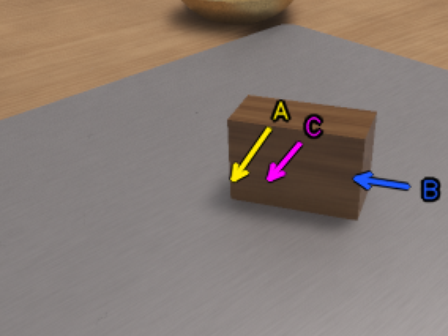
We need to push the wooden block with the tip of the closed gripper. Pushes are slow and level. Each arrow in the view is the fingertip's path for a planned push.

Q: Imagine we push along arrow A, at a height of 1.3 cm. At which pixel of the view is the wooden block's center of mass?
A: (301, 156)

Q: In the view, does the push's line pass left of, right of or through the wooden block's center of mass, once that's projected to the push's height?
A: Left of it

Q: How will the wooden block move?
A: It slides, and turns counterclockwise by about 55° (seen from above).
